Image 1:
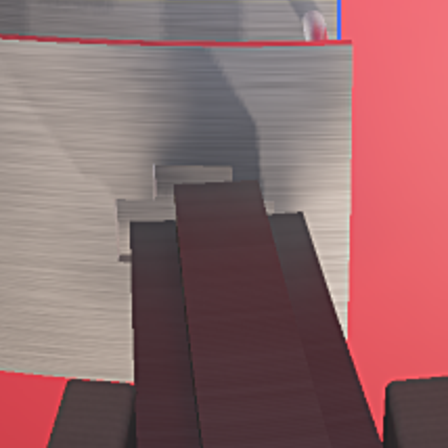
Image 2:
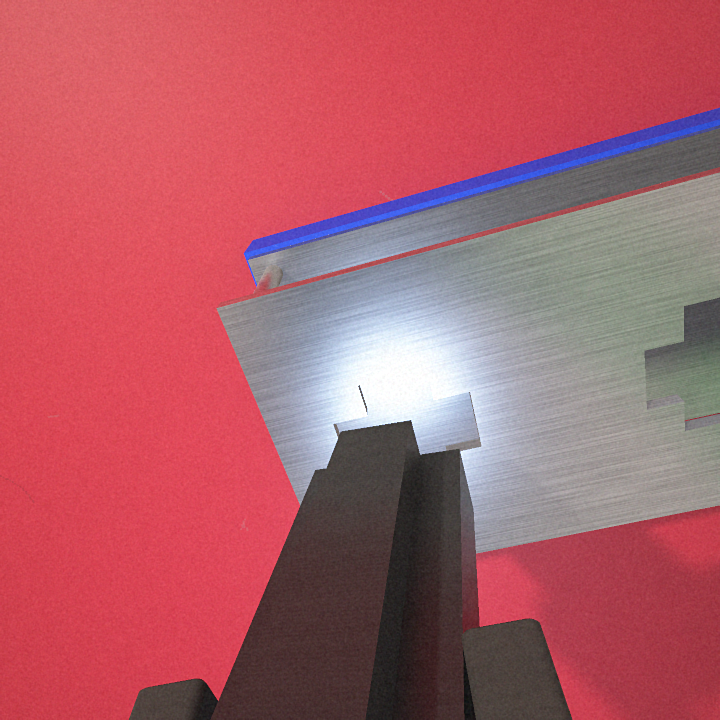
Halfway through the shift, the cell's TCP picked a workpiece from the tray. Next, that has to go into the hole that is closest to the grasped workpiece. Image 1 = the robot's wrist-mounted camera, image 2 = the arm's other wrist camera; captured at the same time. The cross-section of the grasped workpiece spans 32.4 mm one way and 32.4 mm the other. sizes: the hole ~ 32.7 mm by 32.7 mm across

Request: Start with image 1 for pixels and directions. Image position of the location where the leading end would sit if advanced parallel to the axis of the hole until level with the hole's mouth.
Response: (220, 217)
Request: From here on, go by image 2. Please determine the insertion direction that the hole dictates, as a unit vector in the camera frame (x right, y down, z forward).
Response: [0.00, -0.46, 0.89]
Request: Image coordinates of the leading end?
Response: (393, 489)
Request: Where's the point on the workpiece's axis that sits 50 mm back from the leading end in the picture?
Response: (356, 703)
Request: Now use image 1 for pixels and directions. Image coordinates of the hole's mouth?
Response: (194, 233)
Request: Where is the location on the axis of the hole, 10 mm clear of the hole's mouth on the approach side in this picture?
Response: (191, 257)
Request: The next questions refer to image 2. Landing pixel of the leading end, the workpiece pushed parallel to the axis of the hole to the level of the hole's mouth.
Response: (390, 453)
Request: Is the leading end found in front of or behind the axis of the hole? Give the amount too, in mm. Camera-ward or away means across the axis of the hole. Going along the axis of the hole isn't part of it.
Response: Behind, 5 mm
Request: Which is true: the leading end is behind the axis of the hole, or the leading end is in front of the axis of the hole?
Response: Behind
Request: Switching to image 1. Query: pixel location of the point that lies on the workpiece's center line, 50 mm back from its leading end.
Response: (251, 438)
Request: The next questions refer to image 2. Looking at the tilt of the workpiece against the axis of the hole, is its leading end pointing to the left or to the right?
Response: Right
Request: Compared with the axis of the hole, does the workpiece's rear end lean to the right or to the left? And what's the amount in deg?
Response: Left, 8.4°
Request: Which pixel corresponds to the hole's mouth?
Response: (408, 435)
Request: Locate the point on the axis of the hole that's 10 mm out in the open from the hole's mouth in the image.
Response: (411, 461)
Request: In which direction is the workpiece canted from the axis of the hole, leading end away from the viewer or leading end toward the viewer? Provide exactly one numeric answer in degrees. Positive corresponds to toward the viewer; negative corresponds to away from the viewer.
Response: -5.6
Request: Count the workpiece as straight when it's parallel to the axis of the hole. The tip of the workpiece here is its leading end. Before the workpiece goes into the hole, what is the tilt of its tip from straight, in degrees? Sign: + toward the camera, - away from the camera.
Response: -5.6°
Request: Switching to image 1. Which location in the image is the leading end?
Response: (217, 249)
